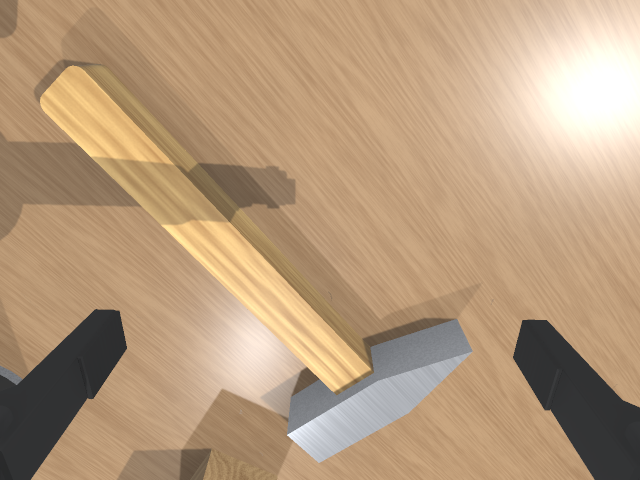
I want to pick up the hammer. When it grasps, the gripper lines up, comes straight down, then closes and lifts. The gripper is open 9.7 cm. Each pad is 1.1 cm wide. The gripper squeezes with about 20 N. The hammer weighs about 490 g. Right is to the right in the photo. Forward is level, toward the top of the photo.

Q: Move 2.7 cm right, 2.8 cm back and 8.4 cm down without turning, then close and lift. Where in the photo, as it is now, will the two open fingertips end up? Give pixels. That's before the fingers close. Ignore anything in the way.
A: (276, 269) and (490, 274)

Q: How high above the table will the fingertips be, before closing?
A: 1.7 cm

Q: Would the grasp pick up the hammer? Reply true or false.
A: false
